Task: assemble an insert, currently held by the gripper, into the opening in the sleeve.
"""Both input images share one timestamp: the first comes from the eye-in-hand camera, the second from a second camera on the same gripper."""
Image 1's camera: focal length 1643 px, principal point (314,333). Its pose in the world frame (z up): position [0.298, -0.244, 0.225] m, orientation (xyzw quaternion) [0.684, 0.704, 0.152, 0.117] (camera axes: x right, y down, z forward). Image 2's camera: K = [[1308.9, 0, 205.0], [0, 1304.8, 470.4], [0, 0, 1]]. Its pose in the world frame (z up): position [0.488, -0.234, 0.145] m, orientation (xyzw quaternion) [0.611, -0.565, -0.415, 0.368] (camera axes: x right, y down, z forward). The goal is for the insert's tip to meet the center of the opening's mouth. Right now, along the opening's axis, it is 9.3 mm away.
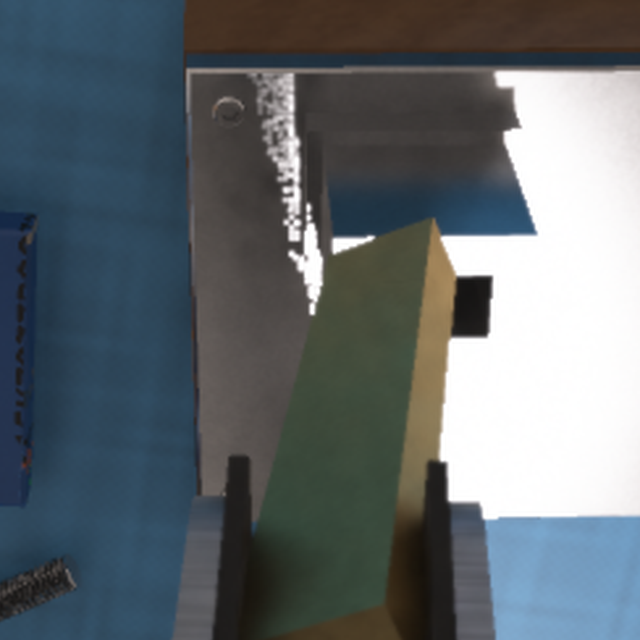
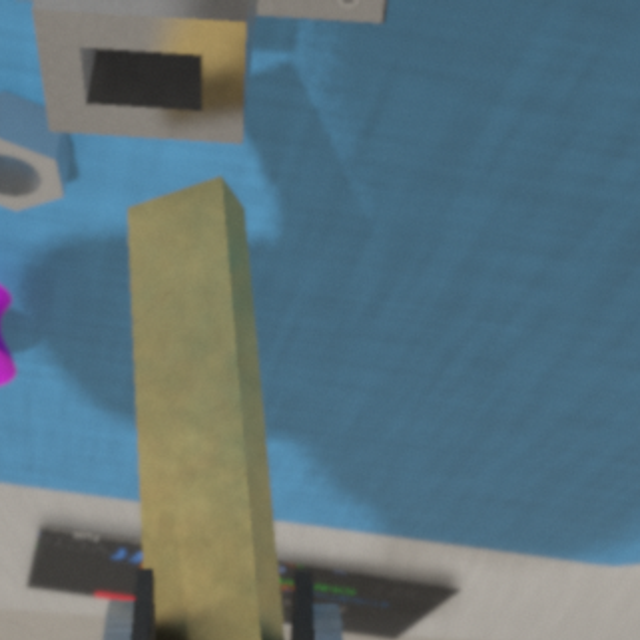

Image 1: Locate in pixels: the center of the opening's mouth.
(432,307)
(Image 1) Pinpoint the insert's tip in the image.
(392,263)
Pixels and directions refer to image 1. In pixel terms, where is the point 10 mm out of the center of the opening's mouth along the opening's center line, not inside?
(442,350)
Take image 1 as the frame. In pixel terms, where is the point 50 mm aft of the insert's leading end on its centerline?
(350,503)
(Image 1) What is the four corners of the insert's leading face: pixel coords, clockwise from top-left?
(328,254), (433,216), (456,271), (353,307)
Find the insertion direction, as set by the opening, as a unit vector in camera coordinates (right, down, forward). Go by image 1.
[-0.04, -0.50, 0.86]
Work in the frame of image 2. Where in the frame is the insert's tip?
(186,207)
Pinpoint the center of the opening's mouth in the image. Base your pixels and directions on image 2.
(142,79)
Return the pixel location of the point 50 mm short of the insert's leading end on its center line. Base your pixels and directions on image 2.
(213,600)
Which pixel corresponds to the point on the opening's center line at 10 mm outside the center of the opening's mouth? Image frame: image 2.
(131,142)
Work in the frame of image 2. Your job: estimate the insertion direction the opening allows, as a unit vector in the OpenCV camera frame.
[0.09, -0.85, 0.51]
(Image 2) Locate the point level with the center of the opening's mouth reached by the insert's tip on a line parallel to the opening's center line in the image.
(193,150)
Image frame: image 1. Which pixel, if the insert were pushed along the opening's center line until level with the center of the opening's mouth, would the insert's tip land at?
(385,224)
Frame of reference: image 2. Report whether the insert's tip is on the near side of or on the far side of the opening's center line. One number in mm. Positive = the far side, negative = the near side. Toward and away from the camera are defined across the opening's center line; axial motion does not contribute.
9.9
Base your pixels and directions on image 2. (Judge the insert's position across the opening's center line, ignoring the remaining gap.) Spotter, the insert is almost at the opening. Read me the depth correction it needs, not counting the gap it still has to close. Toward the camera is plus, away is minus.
+9.9 mm
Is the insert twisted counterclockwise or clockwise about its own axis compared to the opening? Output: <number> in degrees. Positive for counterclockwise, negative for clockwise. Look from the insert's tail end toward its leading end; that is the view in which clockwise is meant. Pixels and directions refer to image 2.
24
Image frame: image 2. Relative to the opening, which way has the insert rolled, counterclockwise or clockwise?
Counterclockwise
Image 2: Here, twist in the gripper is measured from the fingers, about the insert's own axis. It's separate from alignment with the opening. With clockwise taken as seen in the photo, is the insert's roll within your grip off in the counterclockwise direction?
Yes
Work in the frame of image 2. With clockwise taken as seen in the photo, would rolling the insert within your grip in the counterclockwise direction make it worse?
Yes
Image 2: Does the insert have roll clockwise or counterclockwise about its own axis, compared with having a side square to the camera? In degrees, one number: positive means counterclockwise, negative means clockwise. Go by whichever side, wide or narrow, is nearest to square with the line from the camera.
23
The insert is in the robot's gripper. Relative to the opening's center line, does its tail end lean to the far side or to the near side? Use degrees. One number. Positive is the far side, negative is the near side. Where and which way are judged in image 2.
3
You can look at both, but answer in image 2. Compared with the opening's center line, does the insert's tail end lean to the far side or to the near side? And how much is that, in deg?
Far side, 3 degrees
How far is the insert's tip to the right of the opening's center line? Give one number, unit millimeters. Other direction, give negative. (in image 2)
7.3
